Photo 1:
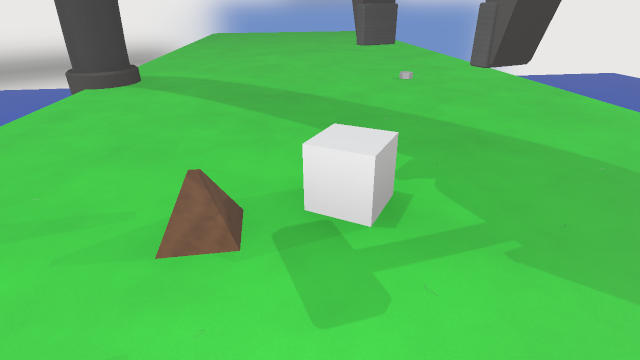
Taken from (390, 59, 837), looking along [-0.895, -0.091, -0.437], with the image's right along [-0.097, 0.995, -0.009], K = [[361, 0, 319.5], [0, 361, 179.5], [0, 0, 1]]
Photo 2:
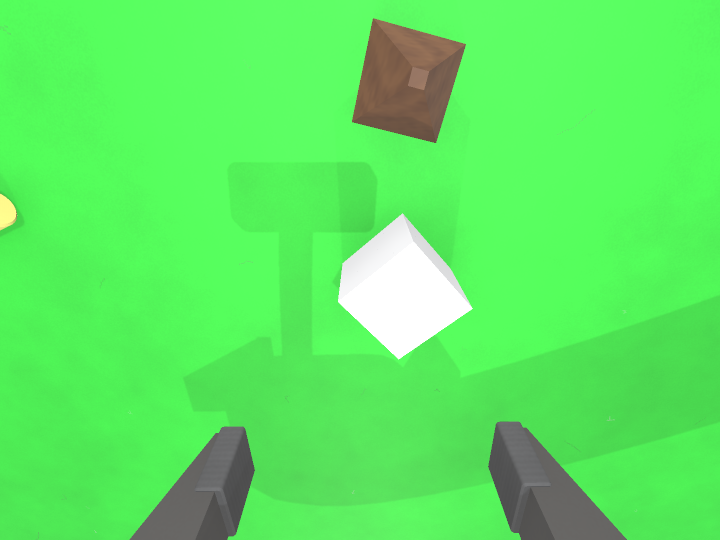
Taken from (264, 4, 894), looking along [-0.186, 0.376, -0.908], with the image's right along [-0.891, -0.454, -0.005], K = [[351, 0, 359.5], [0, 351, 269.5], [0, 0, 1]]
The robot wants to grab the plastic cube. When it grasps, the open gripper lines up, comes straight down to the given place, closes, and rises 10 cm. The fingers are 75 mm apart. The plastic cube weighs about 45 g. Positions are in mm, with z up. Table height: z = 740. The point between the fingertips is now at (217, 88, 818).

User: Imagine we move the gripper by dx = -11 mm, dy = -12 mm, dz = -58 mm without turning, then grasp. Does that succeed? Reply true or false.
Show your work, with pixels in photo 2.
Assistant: Open fingertips: (317, 328) and (483, 325)
Their height above the table: 20 mm
Way in: clear.
The fingers overlap it by 17 mm from their tips.
They meet a corner or a slope.
That's too steep for friction to hold.
Answer: false

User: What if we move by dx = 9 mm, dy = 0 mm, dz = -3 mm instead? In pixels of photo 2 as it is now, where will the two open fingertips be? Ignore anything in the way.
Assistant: (226, 431) and (464, 427)

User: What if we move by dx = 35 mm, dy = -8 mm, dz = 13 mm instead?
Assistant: (114, 428) and (412, 423)

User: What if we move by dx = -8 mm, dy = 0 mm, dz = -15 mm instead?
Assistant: (283, 418) and (495, 414)

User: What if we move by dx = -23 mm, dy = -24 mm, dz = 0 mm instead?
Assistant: (349, 424) and (602, 420)
